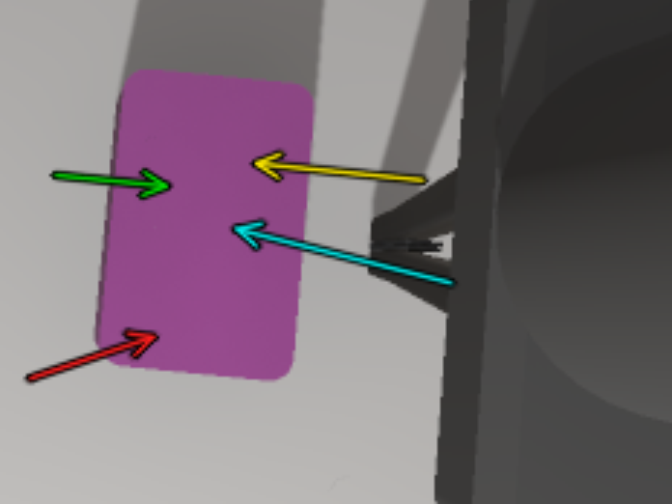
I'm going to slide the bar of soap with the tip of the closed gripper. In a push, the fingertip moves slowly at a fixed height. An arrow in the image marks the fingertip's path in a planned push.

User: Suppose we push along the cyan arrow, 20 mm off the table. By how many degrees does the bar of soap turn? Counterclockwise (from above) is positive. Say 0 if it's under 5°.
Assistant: 0
